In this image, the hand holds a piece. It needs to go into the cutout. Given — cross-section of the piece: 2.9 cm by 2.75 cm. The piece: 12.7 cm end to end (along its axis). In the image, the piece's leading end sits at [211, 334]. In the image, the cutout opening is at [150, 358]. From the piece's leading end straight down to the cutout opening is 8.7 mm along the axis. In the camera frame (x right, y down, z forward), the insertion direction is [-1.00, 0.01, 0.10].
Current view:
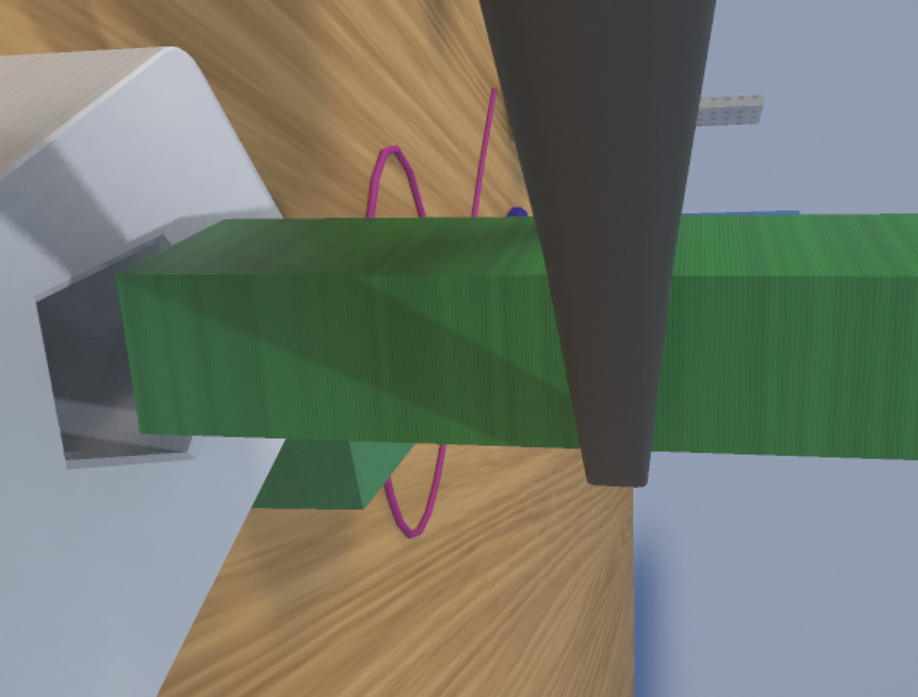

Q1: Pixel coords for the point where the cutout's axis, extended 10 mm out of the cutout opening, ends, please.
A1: [222, 357]
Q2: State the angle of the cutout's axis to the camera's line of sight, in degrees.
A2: 48
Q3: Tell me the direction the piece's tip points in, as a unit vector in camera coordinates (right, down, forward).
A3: [-0.99, -0.01, 0.12]
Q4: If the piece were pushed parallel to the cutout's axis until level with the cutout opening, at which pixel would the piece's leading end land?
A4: [148, 335]
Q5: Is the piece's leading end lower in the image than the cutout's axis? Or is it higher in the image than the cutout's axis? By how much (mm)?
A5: 3.0 mm higher
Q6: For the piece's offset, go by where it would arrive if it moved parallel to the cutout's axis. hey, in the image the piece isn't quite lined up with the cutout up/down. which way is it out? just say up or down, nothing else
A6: up
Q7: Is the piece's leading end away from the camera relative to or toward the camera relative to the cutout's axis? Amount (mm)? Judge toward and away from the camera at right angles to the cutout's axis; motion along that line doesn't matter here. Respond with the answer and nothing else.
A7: 0.3 mm toward
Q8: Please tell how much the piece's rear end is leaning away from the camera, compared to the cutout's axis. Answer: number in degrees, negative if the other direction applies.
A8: -1
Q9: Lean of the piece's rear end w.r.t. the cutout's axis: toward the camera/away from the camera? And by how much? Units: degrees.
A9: 1 deg toward
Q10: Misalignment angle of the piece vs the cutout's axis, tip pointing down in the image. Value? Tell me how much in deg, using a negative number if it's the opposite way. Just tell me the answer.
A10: -1
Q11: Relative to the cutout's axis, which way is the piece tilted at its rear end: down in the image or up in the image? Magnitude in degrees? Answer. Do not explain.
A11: 1 deg down
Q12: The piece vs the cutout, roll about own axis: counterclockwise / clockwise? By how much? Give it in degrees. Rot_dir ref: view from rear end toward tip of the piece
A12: 0 deg
